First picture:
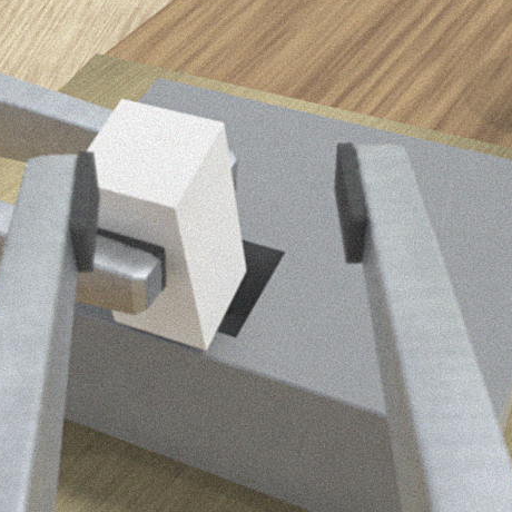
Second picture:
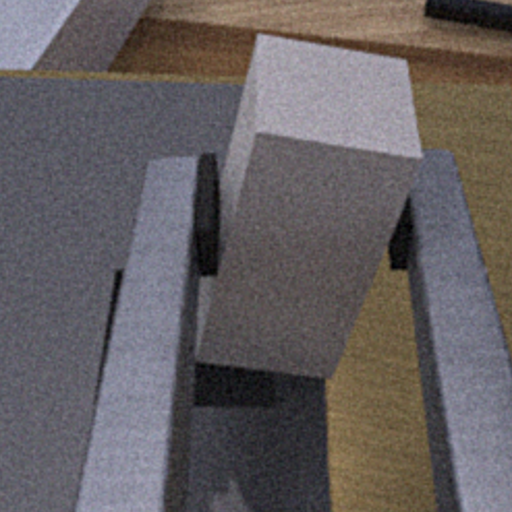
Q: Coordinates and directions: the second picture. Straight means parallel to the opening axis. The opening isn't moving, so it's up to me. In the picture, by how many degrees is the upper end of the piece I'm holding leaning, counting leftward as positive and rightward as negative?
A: -10°
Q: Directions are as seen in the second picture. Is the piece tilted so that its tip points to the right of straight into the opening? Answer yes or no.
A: no
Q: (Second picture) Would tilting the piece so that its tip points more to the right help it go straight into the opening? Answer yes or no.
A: yes
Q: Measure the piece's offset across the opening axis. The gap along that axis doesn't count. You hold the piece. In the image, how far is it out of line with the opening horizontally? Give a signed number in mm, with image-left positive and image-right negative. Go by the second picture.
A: -9.7 mm
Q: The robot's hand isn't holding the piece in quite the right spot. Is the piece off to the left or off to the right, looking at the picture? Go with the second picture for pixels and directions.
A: It's off to the right.
